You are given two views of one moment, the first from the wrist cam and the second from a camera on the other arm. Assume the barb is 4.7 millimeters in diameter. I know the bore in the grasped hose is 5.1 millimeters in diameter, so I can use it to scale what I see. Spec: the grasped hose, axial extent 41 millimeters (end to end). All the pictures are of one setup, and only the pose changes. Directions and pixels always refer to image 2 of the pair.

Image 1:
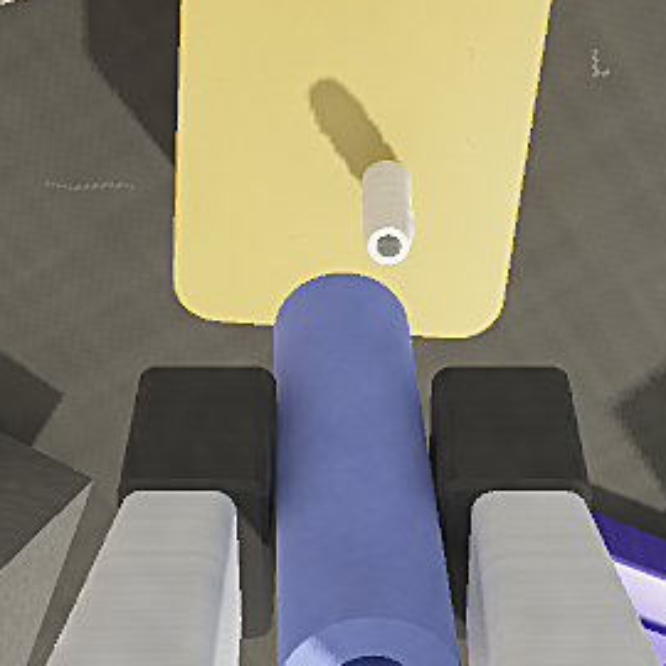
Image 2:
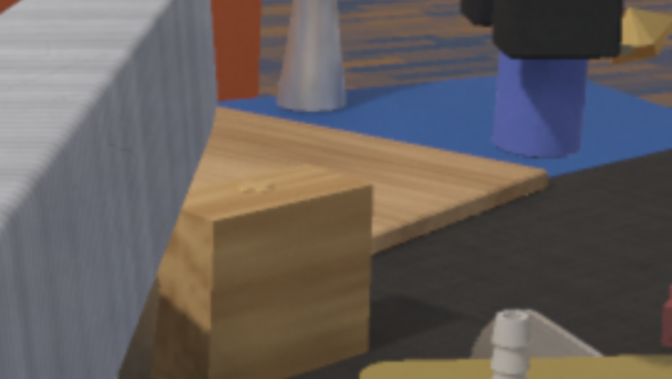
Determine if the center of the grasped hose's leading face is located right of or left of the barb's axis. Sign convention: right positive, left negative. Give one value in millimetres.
2.0
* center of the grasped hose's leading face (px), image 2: [536, 146]
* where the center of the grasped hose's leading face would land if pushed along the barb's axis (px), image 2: [529, 303]

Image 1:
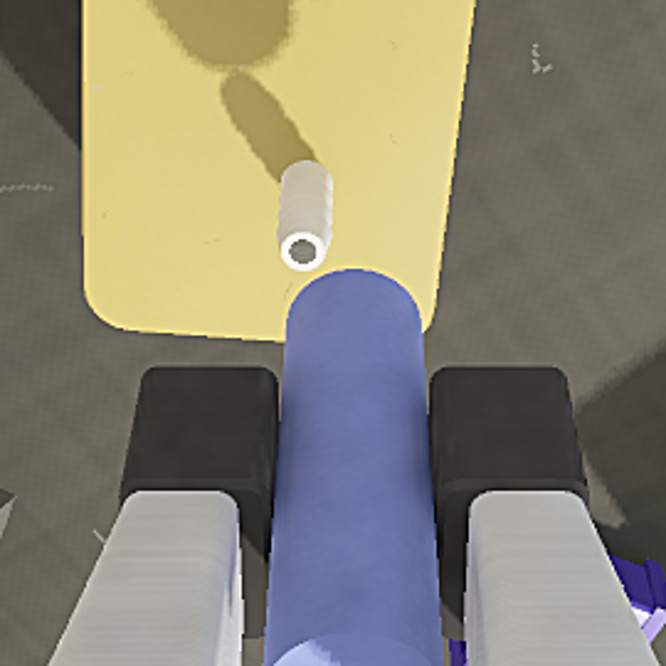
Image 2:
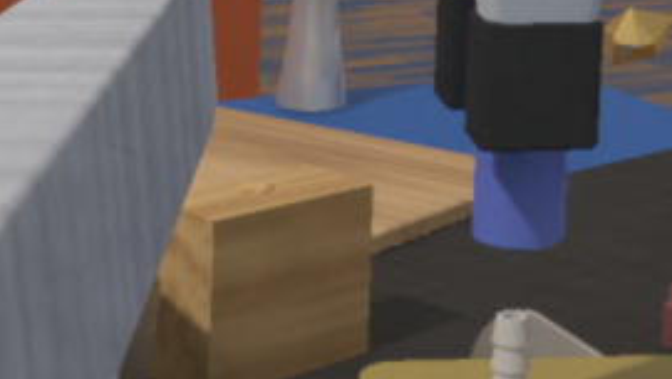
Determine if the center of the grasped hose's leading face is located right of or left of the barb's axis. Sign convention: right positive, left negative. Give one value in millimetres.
0.2
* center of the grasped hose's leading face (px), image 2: [517, 237]
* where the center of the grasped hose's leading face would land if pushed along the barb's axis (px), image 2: [514, 328]
